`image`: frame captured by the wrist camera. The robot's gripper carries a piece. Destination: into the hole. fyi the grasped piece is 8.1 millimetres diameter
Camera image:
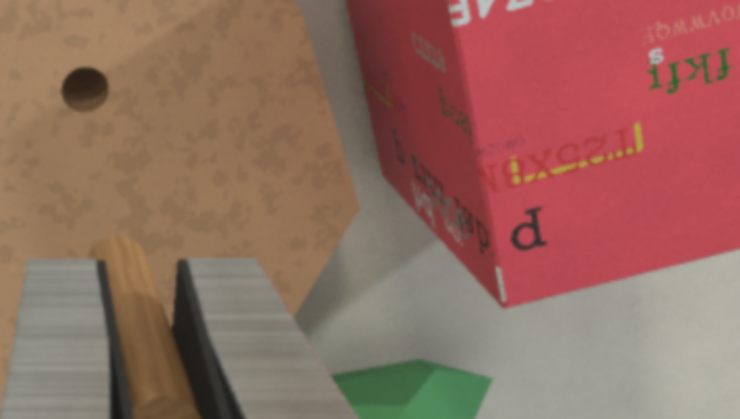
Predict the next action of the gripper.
Shift the piece 3 mm right and 1 mm closer to the camera. Then guide it straight in.
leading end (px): [116, 263]
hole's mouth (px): [85, 89]
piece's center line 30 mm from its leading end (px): [146, 373]
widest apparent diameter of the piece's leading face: 62 px
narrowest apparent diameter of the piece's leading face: 55 px
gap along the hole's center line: 78 mm
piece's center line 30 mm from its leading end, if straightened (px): [146, 373]
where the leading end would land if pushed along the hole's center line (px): [71, 98]
